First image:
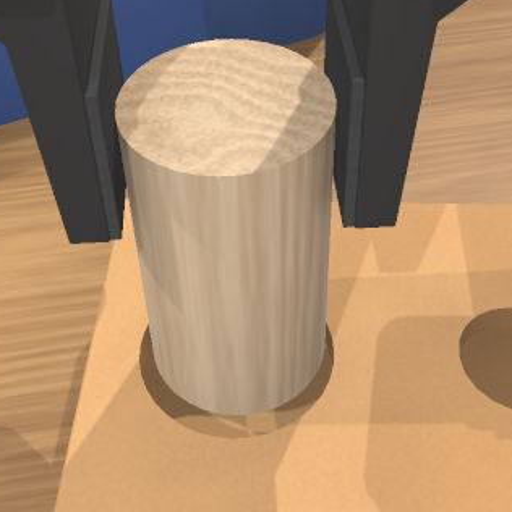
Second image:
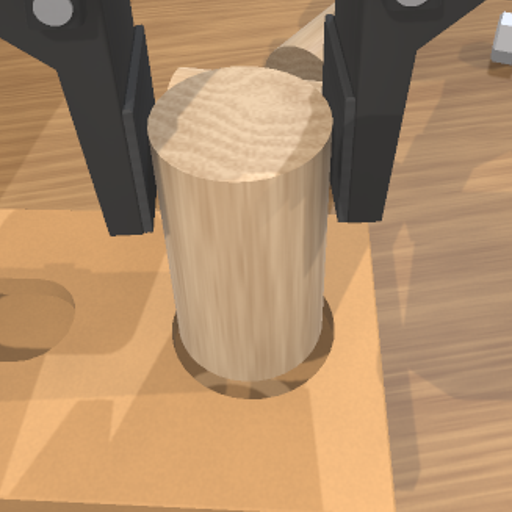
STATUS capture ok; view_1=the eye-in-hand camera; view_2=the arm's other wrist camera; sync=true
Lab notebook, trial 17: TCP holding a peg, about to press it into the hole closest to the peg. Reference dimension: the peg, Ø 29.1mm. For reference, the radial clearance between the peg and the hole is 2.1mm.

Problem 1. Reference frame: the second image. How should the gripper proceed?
It's lined up and straight, so push it straight in.
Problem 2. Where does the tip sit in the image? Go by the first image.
(238, 338)
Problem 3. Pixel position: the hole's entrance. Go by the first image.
(236, 349)
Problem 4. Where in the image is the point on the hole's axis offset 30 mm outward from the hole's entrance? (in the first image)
(229, 228)
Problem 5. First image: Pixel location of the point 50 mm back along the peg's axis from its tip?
(225, 108)
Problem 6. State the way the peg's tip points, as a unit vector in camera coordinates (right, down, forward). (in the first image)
[0.04, 0.77, 0.64]
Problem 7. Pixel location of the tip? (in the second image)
(250, 316)
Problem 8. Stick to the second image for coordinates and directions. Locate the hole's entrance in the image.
(252, 324)
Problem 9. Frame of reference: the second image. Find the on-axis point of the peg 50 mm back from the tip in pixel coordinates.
(239, 124)
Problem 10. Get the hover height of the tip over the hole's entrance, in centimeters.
0.29 cm
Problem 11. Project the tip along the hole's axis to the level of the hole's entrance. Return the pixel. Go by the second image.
(250, 325)
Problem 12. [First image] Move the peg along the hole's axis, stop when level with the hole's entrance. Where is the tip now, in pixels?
(239, 348)
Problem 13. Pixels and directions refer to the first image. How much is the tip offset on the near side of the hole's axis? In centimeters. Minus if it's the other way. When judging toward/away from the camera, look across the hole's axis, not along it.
-0.01
